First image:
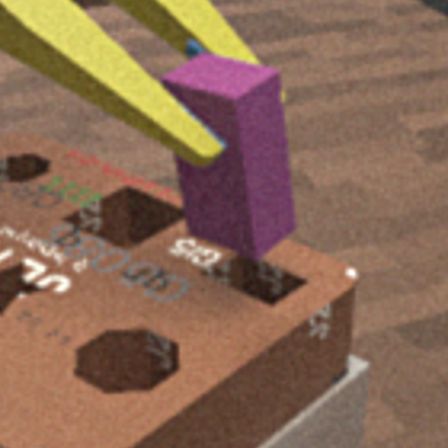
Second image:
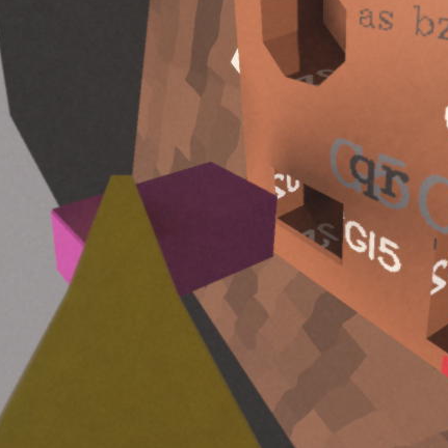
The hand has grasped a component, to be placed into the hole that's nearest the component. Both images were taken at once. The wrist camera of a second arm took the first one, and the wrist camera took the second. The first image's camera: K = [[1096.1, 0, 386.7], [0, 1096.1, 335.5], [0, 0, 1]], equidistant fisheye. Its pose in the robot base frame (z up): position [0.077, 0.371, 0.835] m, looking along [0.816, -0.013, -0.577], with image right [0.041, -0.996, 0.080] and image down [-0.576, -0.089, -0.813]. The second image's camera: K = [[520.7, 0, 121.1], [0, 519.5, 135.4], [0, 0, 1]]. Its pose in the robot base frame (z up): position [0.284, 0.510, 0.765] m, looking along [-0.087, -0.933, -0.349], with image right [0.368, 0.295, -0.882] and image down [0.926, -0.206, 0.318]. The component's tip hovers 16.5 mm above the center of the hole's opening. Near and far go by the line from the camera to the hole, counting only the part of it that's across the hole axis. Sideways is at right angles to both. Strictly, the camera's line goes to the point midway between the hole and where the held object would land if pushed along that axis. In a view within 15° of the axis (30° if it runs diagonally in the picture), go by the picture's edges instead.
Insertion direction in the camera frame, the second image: [0.88, -0.32, 0.35]
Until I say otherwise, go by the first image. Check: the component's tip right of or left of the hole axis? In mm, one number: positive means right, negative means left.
-3.7
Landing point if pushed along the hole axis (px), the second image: (297, 181)
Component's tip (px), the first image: (242, 233)
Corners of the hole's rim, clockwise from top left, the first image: (203, 272), (242, 248), (310, 278), (272, 304)
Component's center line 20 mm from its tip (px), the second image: (169, 232)
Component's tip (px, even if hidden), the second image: (242, 206)
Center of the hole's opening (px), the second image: (303, 213)
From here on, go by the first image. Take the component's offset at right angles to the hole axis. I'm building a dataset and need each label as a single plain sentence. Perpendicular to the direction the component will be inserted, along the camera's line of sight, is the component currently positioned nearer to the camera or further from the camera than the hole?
It is positioned nearer to the camera.
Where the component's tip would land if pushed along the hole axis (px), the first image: (241, 291)
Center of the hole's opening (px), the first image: (256, 275)
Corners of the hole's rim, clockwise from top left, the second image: (271, 169), (340, 205), (339, 261), (273, 219)
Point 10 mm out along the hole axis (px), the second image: (271, 228)
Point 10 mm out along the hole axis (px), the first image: (257, 240)
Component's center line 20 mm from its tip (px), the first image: (231, 160)
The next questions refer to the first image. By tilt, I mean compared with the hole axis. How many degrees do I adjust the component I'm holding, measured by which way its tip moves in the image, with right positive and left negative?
-8°
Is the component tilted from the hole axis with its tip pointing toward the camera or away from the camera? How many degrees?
4° away
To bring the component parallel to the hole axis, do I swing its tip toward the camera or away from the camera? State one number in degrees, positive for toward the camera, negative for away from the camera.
4
